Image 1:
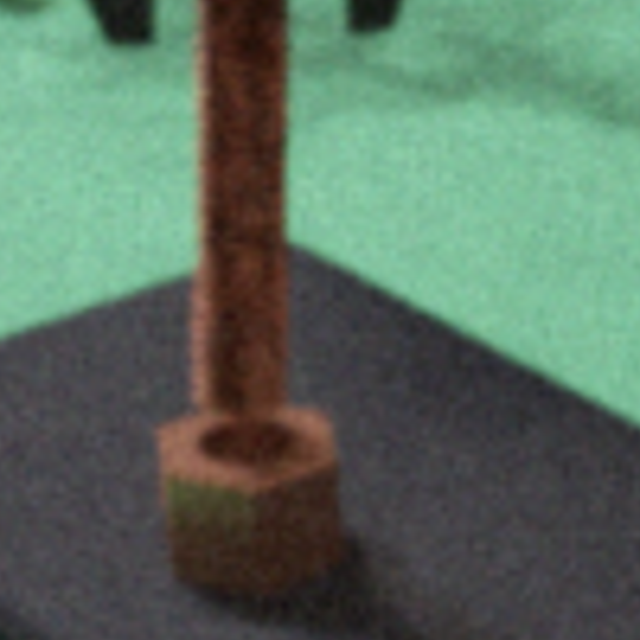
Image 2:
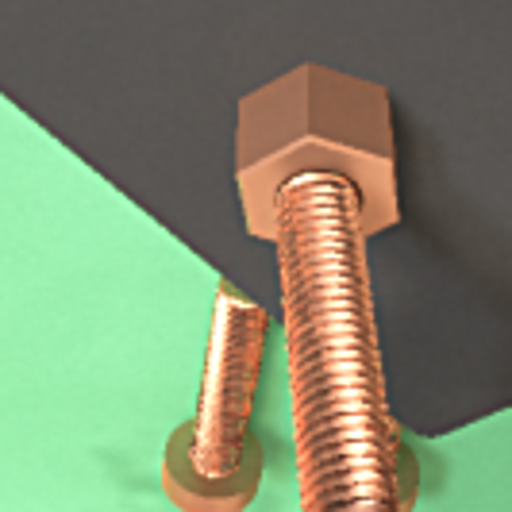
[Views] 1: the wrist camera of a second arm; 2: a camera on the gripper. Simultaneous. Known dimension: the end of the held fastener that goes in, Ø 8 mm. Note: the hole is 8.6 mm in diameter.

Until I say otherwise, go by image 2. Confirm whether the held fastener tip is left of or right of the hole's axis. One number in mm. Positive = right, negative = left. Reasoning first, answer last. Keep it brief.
Tip at [315, 199], hole at [318, 200]
Gap along the axis ≈ 2.4 mm
Pushed straight in, it lands at [315, 181]
Its miss has a component of 3.0 px left
Scale that way ≈ 10.52 px/mm
Offset = 3.0 / 10.52 = 0.3 mm
Answer: -0.3

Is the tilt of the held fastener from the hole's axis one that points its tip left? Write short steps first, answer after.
Tip at [315, 199]
30 mm back along its center line: [346, 469]
If it were straight, that would be at [320, 469]
The difference has a component of 26.3 px right
At about 12.34 px/mm, that's 26.3 / 12.34 = 2.1 mm
Its rear end leans asin(2.1 / 30) = 4° that way, so its tip points left
Answer: Yes

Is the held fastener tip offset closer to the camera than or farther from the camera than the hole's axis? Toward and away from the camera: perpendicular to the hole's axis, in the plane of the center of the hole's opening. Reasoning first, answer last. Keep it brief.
Image 2: tip at [315, 199], hole at [318, 200]
Image 1: tip at [241, 402], hole at [246, 441]
Let g be the gap along the axis, d the offset away from image 2's camera, and s the offset to the right in image 2
s ≈ -0.3 mm
In image 2 it looks -0.1 mm out along the axis: 0.73 g + 0.68 d = -0.1
In image 1 it looks 3.4 mm out along the axis: 0.89 g - 0.46 d - 0.02 s = 3.4
Solving: g = 2.4 mm, d = -2.7 mm
Answer: Closer

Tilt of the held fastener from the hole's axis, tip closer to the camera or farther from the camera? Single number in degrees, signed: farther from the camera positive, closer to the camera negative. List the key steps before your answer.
Tip at [315, 199]
30 mm back along its center line: [346, 469]
If it were straight, that would be at [320, 469]
The difference has a component of 1.5 px farther from the camera
At about 6.96 px/mm, that's 1.5 / 6.96 = 0.2 mm
Its rear end leans asin(0.2 / 30) = 0° that way
Answer: 0

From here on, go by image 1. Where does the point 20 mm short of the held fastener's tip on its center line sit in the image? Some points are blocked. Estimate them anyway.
[242, 188]

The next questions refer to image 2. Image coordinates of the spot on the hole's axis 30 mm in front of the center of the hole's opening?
[323, 463]

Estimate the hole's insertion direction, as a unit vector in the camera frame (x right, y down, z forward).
[-0.04, -0.73, 0.68]

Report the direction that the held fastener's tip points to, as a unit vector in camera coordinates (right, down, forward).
[-0.11, -0.73, 0.67]

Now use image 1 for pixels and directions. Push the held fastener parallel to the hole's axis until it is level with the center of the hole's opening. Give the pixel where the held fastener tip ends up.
[243, 426]

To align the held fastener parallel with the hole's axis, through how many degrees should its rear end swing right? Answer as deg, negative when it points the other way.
-4

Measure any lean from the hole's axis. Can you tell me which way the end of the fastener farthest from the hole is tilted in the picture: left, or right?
Right
